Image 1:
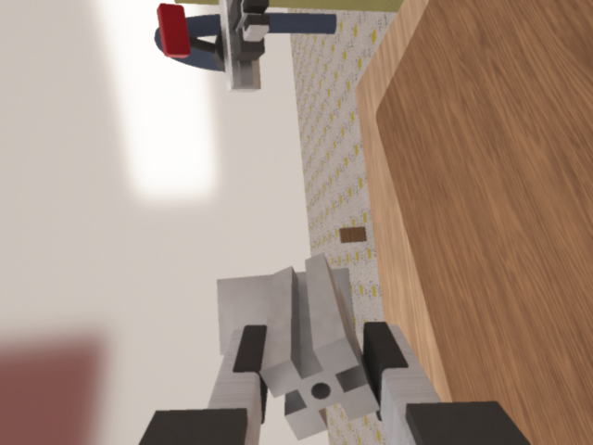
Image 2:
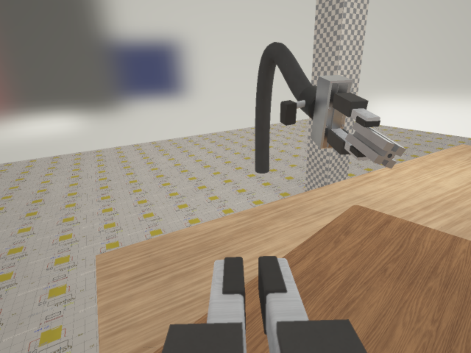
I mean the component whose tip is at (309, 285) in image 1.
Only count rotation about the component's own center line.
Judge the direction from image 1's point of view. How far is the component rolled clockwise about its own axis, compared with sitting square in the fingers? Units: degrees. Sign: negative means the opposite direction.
-23
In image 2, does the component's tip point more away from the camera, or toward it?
Toward
